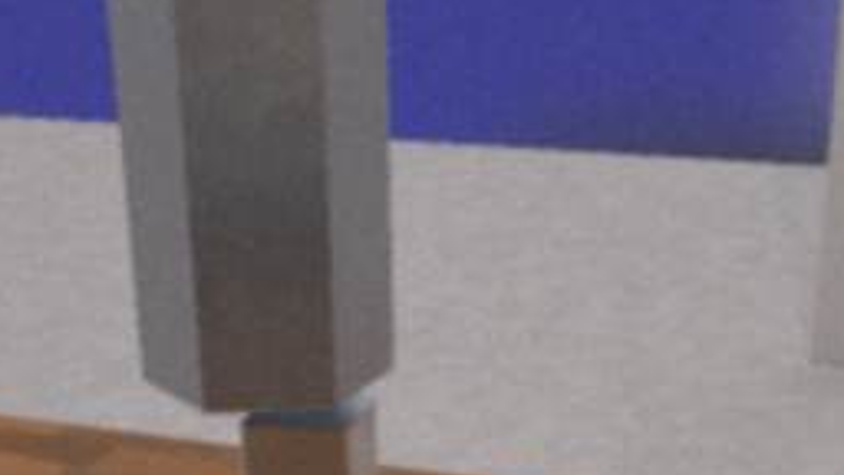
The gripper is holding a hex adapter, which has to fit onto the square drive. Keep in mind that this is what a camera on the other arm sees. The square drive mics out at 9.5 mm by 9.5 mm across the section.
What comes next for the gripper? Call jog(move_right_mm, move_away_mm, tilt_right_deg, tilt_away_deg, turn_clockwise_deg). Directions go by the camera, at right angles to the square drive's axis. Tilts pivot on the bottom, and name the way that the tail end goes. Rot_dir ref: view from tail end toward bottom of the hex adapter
jog(3.2, -1.8, 0, 0, -12)
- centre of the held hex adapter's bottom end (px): (269, 376)
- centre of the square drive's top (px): (308, 409)
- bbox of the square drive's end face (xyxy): [237, 388, 377, 432]
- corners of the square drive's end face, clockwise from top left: (271, 388), (377, 394), (348, 432), (237, 425)
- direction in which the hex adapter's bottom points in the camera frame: [0.02, 0.88, 0.47]
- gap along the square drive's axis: 2.5 mm
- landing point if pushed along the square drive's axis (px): (270, 404)
